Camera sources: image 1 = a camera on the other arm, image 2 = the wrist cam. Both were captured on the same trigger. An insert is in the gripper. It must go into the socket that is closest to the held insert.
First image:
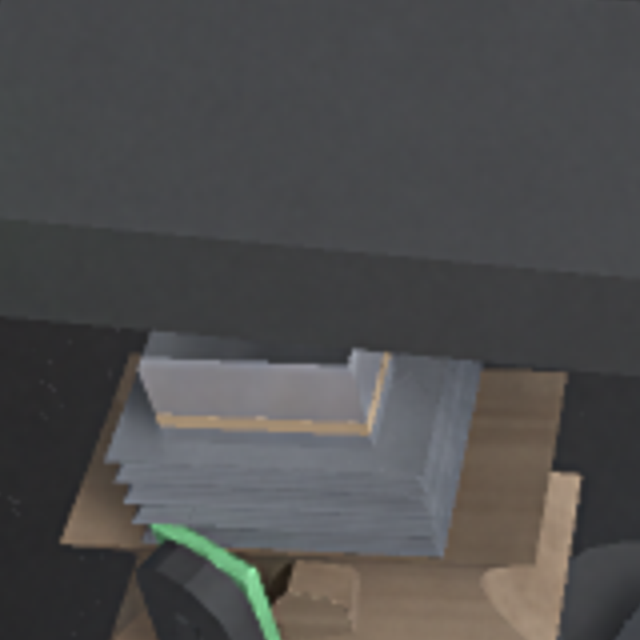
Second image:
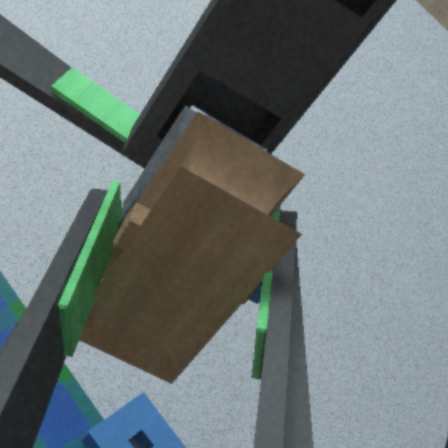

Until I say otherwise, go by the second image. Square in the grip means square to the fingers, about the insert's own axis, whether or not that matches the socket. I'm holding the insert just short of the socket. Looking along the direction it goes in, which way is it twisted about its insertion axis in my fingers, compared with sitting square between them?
Clockwise
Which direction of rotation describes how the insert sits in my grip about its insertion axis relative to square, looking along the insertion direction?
Clockwise
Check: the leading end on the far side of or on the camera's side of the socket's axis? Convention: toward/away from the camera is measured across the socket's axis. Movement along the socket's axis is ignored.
Far side
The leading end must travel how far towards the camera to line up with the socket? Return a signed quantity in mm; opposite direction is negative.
1.3
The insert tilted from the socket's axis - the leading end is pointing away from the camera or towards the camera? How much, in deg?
Away, 5°
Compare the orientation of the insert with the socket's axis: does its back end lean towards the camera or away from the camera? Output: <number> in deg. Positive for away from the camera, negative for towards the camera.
-5
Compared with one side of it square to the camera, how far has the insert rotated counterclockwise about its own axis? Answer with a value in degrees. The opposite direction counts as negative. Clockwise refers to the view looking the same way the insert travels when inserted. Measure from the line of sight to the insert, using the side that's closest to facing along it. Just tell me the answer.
-18
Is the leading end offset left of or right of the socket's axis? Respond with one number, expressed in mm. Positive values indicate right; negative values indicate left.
-0.4
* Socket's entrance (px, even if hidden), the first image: [270, 209]
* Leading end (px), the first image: [270, 281]
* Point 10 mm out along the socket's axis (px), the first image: [282, 276]
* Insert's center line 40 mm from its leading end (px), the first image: [338, 509]
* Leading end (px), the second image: [208, 156]
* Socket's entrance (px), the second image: [217, 127]
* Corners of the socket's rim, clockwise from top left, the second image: [199, 69], [282, 118], [234, 179], [156, 136]
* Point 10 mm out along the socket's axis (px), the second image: [212, 150]
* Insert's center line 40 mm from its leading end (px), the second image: [183, 256]
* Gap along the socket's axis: 11.2 mm
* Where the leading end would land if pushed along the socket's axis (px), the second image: [215, 131]
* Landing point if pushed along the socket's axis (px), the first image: [256, 208]
